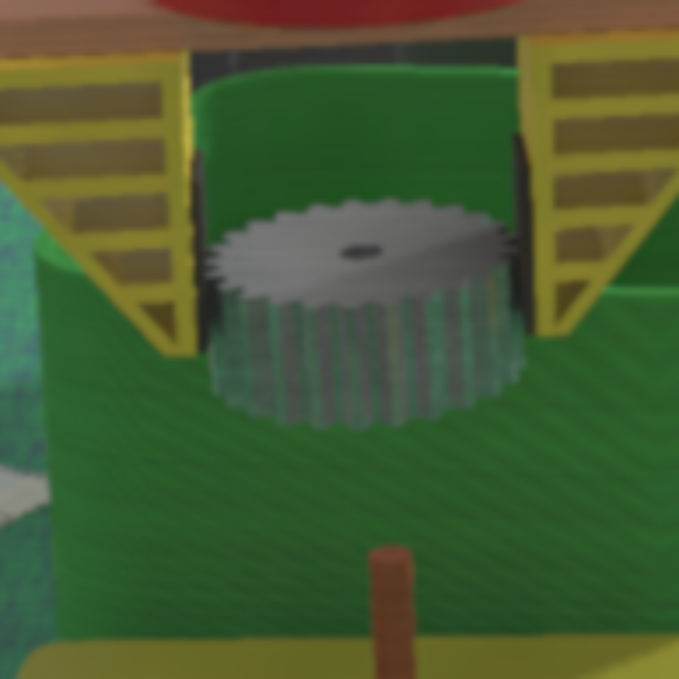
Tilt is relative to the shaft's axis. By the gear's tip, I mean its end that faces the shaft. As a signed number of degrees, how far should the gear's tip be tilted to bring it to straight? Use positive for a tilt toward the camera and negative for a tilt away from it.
+3°
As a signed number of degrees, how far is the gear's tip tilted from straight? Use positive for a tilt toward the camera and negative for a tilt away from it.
-3°
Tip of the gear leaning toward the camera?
No
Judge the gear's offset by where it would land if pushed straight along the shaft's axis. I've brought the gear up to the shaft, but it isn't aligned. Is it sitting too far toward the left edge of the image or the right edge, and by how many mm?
The left edge, 2.0 mm
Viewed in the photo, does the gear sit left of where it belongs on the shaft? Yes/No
Yes
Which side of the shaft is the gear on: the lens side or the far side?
the lens side
